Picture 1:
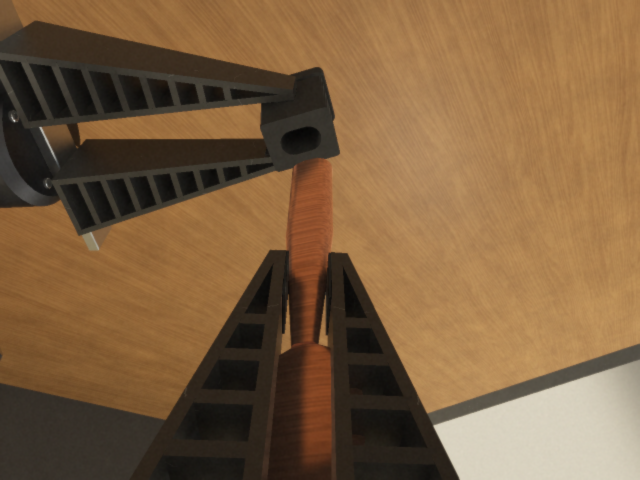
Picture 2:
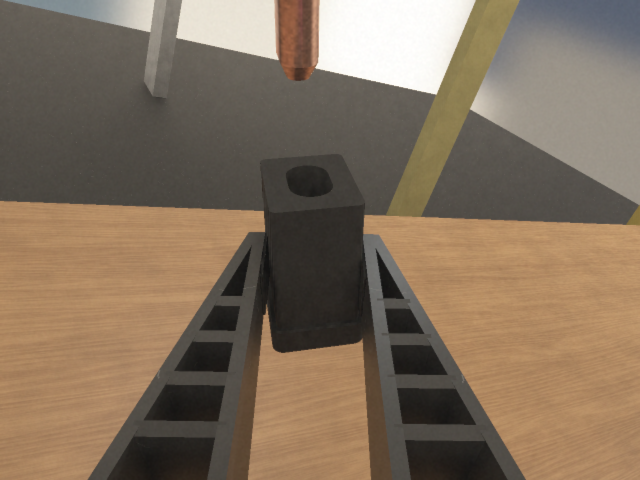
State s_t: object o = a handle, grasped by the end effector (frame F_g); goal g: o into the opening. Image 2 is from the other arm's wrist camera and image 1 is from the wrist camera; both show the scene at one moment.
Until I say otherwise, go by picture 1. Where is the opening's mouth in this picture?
[301, 140]

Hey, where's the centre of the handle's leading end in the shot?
[312, 165]

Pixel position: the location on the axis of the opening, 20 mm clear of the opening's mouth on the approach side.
[303, 164]

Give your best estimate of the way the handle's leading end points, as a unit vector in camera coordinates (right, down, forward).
[0.01, -0.63, 0.77]

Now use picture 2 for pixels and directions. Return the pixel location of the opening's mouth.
[308, 180]

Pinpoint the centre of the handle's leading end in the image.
[297, 73]

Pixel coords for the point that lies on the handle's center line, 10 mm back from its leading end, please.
[296, 28]

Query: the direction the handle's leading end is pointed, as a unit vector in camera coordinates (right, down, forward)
[-0.02, 0.77, 0.63]

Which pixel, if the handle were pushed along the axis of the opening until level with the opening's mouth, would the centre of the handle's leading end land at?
[299, 174]

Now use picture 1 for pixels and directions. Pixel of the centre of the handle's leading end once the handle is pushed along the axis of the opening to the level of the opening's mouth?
[308, 134]

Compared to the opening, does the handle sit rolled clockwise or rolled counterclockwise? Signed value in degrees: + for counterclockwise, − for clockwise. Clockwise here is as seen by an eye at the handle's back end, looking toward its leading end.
+1

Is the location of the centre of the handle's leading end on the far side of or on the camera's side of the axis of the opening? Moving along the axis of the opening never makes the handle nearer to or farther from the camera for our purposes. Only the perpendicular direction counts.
Camera's side

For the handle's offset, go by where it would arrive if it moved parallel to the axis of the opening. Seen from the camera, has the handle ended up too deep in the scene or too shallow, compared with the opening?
Too shallow

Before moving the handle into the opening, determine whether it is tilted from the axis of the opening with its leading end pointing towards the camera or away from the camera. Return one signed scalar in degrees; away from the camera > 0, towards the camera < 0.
-1

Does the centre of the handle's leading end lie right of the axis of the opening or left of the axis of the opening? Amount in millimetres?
Right, 3.3 mm

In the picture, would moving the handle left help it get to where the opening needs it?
Yes

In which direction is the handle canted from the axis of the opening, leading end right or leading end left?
Right

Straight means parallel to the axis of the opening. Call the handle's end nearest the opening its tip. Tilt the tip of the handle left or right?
Left

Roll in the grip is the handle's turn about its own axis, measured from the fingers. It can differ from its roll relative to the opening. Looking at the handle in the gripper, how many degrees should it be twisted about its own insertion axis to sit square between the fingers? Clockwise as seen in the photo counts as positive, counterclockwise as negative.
18°

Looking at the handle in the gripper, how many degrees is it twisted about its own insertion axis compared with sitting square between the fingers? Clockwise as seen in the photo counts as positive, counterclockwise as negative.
-18°

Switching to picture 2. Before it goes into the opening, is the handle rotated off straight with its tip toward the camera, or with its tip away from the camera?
It's rotated with its tip away from the camera.

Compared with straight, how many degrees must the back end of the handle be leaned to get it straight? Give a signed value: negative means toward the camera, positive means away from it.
+5°
